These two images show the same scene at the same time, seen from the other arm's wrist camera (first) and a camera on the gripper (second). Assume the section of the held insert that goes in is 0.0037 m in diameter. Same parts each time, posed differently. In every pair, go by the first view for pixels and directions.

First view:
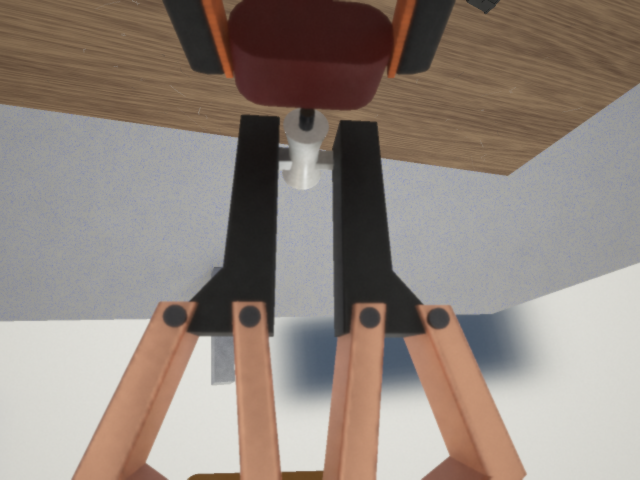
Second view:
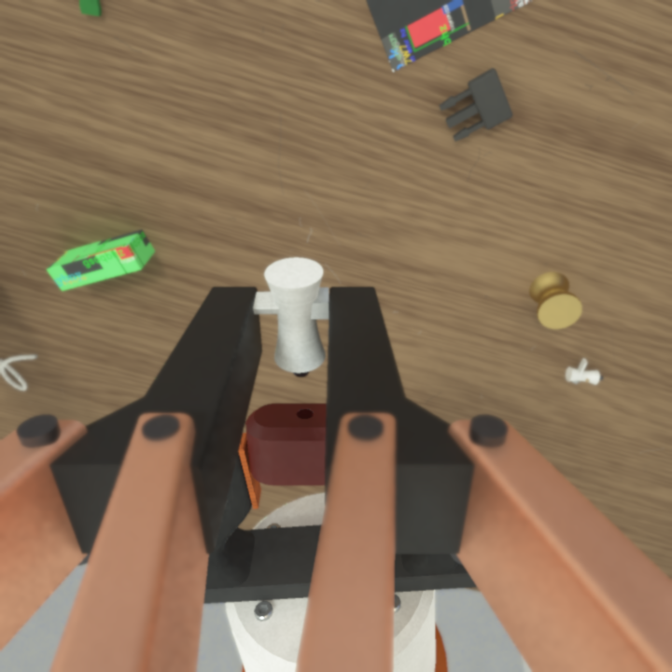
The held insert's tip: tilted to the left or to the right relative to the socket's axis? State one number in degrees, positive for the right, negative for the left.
-2
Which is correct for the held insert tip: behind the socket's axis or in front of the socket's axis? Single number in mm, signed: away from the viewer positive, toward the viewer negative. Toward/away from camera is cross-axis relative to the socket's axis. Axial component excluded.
+1
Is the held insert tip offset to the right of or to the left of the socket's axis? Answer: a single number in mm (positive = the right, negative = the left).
0
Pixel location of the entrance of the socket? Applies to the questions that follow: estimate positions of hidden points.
[308, 84]

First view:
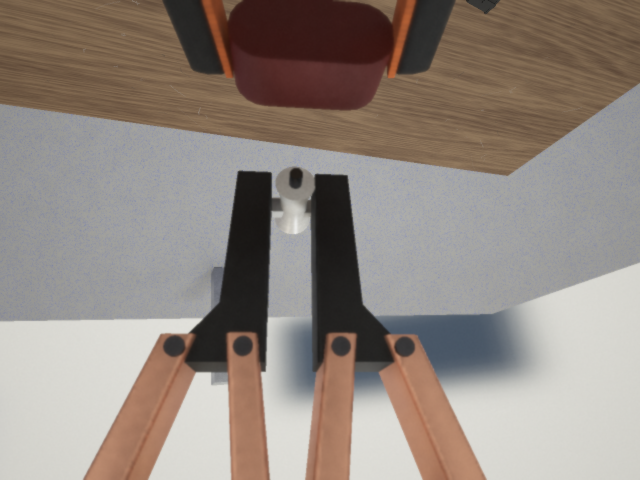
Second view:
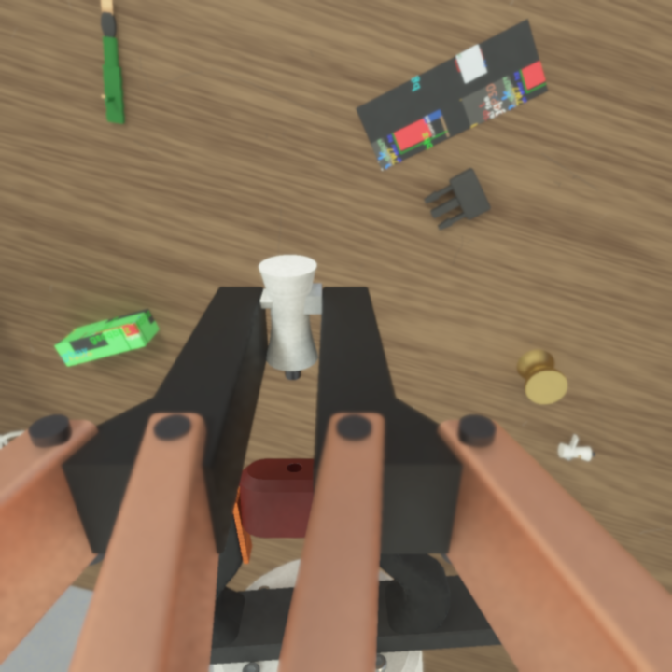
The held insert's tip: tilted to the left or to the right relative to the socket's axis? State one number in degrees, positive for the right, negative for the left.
-1
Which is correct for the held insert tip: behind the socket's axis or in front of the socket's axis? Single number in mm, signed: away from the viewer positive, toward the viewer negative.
-7
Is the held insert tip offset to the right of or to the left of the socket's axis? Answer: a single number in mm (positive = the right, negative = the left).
0
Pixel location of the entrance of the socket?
[308, 84]

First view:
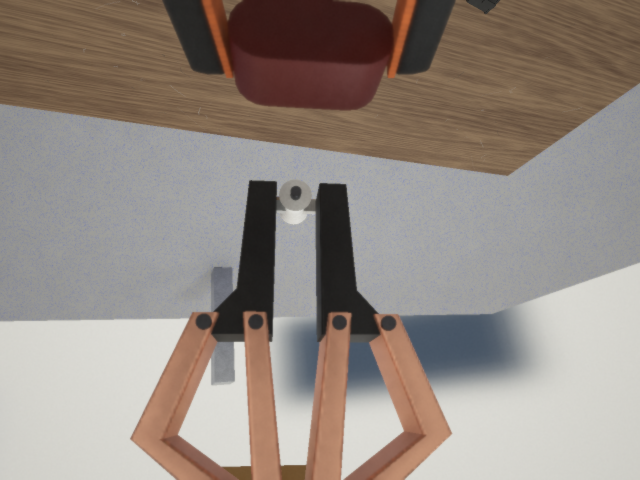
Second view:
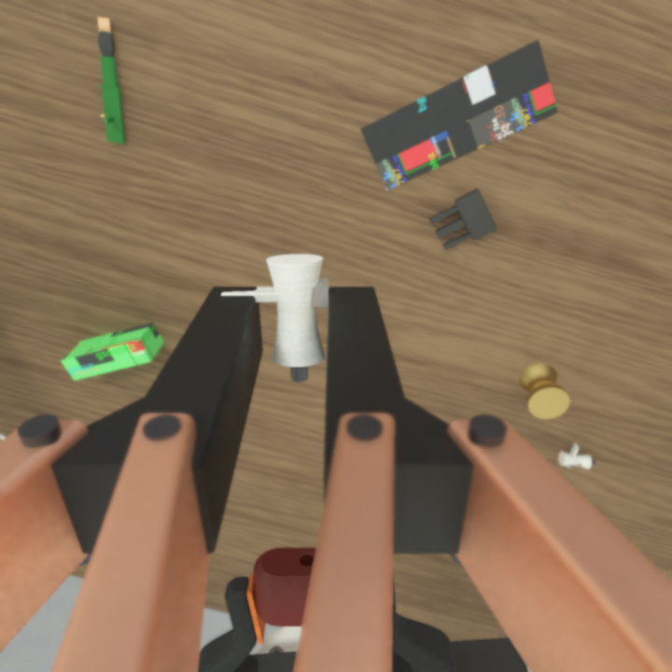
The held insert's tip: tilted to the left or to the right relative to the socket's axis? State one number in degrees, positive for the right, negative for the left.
0
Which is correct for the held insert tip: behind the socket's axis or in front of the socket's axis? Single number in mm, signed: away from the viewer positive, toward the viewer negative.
-1
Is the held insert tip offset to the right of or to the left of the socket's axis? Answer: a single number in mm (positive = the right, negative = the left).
0
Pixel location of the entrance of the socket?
[308, 84]

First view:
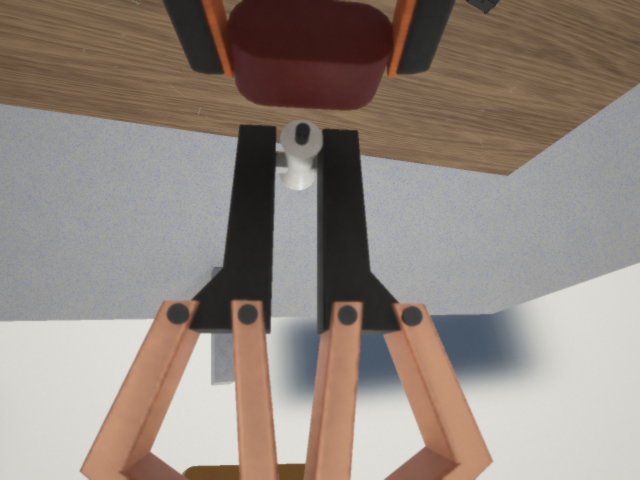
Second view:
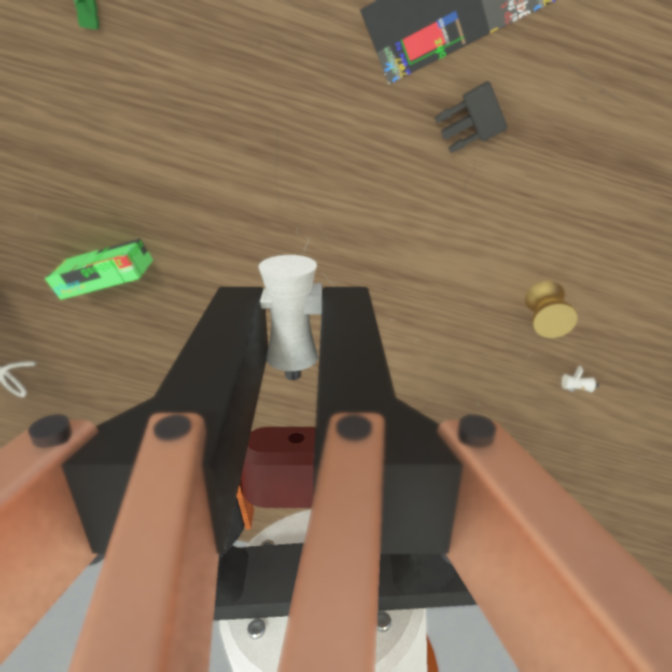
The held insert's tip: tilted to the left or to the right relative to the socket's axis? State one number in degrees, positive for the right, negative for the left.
0
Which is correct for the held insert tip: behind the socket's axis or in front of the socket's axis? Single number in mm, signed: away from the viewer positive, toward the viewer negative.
0
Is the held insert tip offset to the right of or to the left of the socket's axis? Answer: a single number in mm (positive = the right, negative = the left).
0
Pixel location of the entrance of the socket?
[308, 84]

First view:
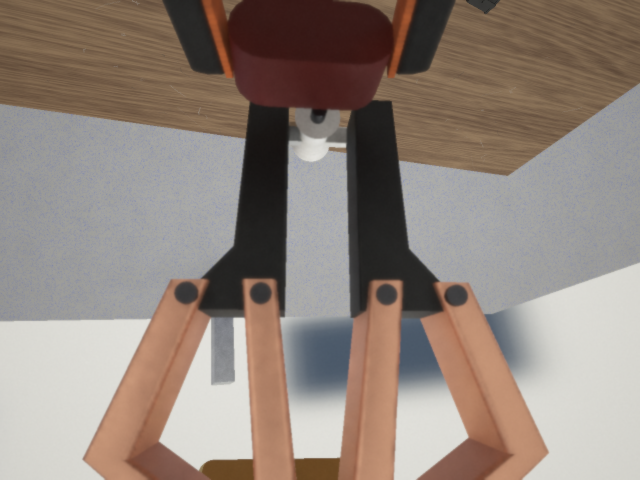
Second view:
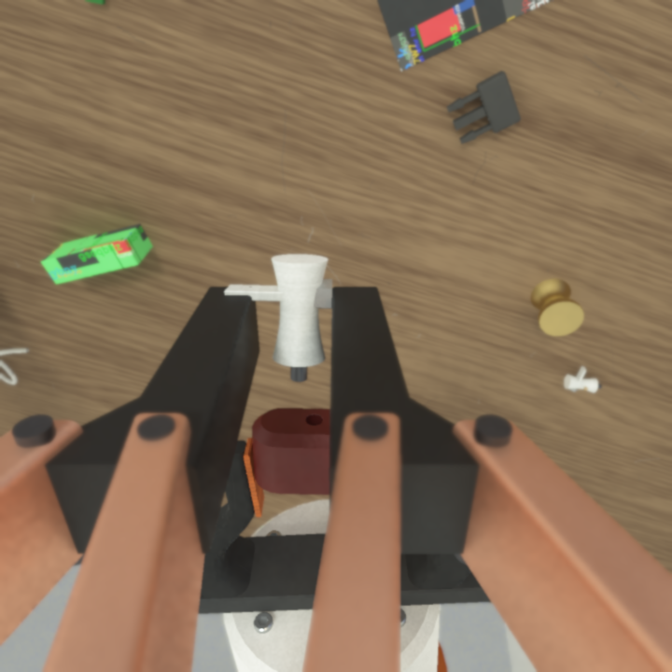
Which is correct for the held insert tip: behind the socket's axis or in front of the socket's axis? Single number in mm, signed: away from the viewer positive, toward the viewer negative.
+1
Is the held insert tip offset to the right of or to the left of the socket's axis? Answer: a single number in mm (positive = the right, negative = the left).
+3
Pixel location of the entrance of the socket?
[308, 84]
